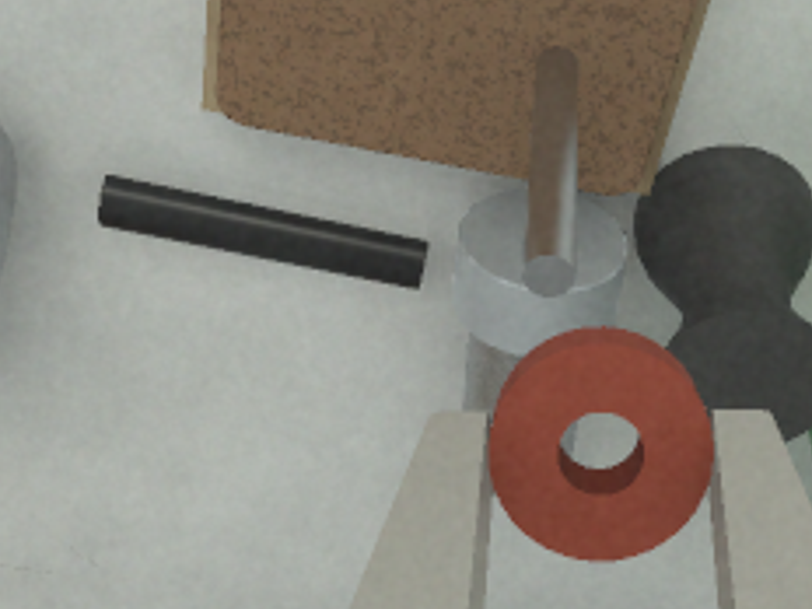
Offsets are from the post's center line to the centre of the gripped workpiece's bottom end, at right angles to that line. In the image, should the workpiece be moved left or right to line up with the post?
Left
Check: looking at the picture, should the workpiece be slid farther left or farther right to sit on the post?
Farther left
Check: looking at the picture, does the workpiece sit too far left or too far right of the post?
Too far right
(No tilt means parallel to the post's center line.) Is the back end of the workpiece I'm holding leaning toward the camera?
Yes.
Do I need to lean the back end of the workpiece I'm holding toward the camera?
No.
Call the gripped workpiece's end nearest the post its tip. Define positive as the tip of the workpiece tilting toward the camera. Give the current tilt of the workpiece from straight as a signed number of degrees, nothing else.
-29
